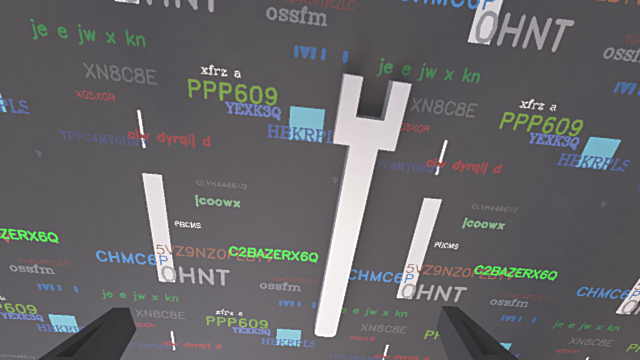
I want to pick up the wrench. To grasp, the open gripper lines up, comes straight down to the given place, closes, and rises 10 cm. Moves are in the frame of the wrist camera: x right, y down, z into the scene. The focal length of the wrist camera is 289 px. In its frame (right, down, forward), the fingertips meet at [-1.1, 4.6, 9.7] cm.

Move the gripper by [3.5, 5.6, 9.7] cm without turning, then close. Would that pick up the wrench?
Yes

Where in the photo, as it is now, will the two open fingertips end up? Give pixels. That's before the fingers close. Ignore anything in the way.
[279, 332] and [431, 331]

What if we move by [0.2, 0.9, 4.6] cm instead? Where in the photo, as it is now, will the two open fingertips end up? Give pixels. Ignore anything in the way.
[196, 291] and [403, 290]

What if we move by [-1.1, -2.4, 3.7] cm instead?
[161, 228] and [382, 228]

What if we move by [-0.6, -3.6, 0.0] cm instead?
[114, 210] and [420, 211]

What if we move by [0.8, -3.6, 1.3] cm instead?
[175, 206] and [446, 206]

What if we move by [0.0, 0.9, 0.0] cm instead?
[132, 345] and [439, 343]

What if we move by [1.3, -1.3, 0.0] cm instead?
[171, 281] and [476, 280]

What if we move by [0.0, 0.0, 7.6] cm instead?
[215, 257] and [387, 257]
